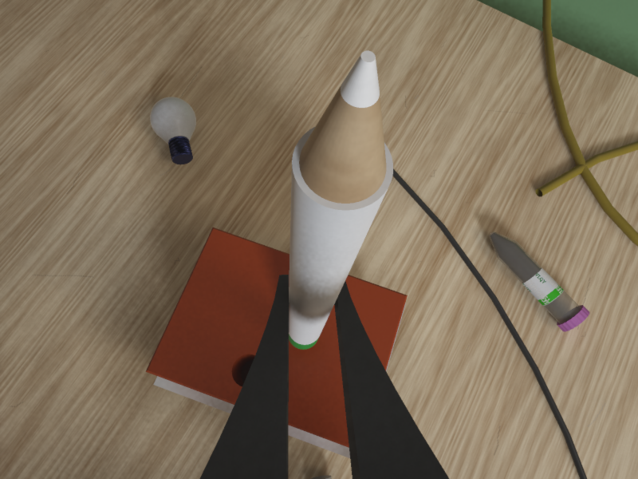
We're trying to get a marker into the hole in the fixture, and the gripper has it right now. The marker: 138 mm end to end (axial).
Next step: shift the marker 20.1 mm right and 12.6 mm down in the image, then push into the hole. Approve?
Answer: Not yet. That move goes the wrong way. Shift the marker 20.1 mm left and 12.6 mm down in the image. Then slide it straight in.
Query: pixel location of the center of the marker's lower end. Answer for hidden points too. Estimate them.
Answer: [303, 333]
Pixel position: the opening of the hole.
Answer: [248, 370]
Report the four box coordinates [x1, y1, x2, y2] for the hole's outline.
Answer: [231, 354, 264, 387]
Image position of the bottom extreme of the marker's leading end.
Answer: [303, 346]
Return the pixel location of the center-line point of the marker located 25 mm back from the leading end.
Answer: [306, 321]
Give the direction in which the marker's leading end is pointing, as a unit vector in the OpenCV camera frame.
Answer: [-0.08, 0.36, 0.93]
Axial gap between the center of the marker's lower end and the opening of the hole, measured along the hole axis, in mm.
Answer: Can't tell exactly when looking along the axis: probably 2 to 20 mm. A look from the side would help.
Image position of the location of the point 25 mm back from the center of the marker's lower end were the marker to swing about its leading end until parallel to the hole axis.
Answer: [303, 324]
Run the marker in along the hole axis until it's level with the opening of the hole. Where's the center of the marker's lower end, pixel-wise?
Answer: [303, 336]
